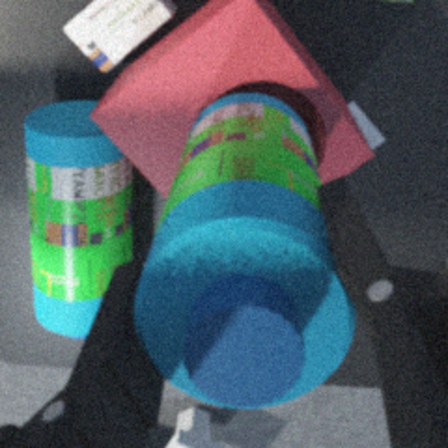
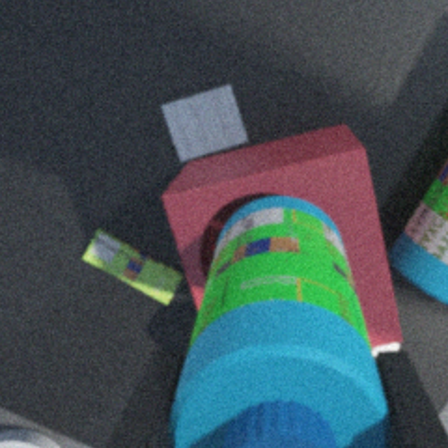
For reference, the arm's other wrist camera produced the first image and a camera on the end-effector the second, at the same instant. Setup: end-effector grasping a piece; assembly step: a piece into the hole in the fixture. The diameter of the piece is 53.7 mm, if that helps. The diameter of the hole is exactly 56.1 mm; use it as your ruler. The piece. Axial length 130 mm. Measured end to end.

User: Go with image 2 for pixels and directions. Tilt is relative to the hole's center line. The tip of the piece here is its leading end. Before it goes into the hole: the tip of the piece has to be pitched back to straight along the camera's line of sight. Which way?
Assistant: Away from the lens

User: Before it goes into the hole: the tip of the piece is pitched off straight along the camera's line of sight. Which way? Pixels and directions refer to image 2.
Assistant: Toward the lens

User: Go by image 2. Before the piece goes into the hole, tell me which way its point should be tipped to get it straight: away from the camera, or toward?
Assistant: Away

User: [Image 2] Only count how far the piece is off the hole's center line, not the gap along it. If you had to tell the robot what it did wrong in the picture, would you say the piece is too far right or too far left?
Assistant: I'd say it's too far right.

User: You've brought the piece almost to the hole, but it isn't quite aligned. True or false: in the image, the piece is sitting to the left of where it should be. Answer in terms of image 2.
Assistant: False

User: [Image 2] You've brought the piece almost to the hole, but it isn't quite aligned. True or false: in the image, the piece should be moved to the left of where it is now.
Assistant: True
